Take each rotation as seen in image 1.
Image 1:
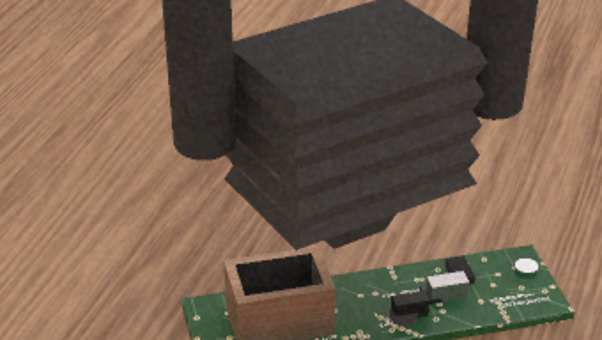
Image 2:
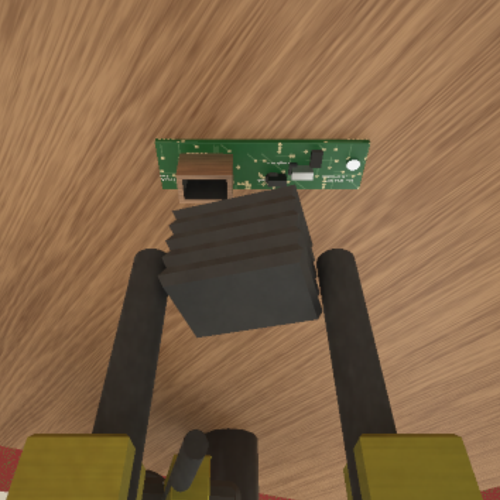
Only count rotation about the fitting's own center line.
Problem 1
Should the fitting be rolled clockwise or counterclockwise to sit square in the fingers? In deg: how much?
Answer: clockwise, 17°
